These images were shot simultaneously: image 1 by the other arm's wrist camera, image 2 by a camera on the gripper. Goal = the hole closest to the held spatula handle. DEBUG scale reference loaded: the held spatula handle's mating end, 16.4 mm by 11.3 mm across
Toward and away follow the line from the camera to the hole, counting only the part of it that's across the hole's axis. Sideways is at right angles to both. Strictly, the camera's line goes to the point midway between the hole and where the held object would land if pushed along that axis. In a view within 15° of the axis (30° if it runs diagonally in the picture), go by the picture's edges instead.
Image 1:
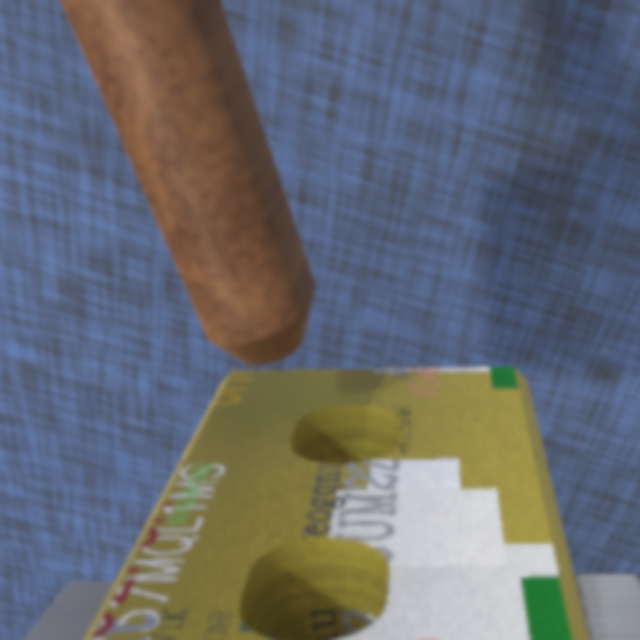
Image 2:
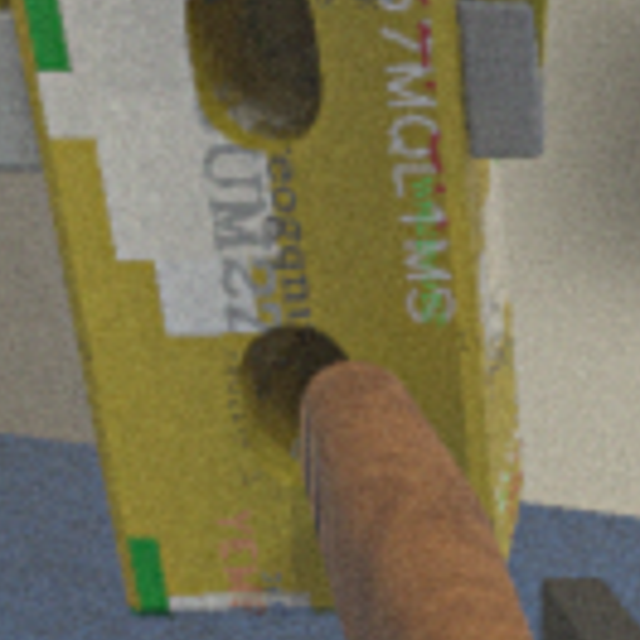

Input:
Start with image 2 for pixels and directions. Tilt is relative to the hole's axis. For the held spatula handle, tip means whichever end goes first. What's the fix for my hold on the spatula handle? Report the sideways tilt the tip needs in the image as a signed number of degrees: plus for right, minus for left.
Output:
7°

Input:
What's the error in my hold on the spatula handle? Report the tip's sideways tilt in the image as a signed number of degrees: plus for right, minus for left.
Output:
-7°

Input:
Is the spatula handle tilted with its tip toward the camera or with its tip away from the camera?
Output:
It's tilted 13° with its tip away from the camera.

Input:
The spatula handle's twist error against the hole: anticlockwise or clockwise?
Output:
The twist error is clockwise.

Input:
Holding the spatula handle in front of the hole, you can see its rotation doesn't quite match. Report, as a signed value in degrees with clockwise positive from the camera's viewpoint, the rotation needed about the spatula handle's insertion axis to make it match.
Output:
-6 degrees

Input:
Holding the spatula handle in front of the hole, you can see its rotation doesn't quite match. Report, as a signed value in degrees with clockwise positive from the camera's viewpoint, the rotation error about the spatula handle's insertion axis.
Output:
+6 degrees

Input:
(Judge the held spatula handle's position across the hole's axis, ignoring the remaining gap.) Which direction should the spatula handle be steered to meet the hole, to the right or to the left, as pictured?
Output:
It should be steered to the left.

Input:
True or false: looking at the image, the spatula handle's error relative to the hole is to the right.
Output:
True
